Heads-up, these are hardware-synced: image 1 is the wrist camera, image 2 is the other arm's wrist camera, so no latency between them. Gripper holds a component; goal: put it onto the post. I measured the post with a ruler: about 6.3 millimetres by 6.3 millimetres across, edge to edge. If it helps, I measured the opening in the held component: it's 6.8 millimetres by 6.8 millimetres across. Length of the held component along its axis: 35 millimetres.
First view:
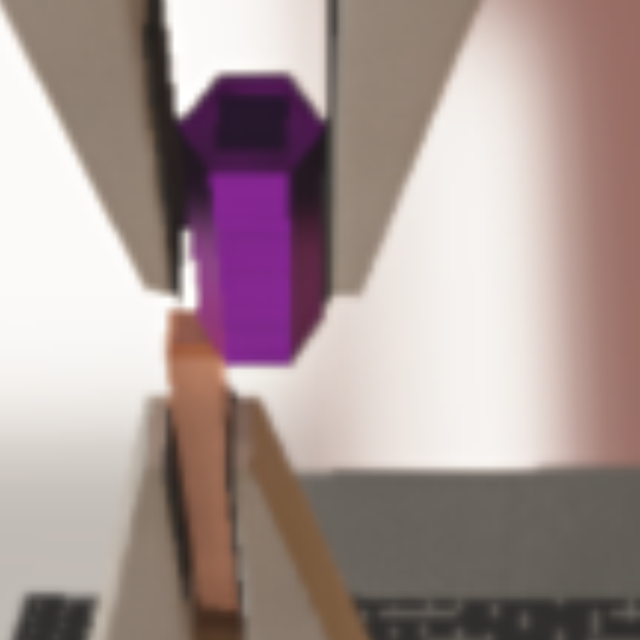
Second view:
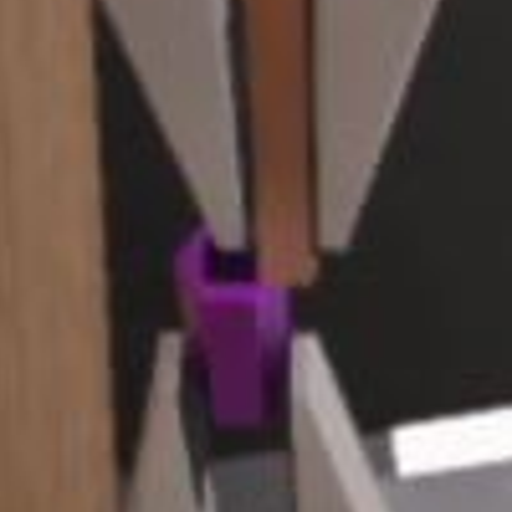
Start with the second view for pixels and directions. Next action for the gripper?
Shift the component 7 mm right and 2 mm to the near side. Then push it straight on.
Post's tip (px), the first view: (192, 326)
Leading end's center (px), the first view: (261, 320)
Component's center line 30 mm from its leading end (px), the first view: (253, 153)
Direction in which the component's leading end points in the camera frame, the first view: [0.04, 0.54, 0.84]
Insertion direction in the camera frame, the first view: [0.04, 0.54, 0.84]
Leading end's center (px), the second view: (229, 260)
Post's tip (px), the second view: (288, 266)
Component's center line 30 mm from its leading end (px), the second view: (241, 371)
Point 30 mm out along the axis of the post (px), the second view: (293, 378)
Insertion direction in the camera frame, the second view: [-0.04, -0.56, -0.83]
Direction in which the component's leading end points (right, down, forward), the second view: [-0.04, -0.56, -0.83]
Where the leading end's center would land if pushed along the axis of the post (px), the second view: (229, 259)
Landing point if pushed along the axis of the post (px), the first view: (261, 320)
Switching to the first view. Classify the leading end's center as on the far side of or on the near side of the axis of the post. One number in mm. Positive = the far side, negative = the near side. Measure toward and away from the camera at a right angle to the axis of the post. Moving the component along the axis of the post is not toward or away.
0
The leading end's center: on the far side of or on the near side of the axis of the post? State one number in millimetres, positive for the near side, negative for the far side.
0
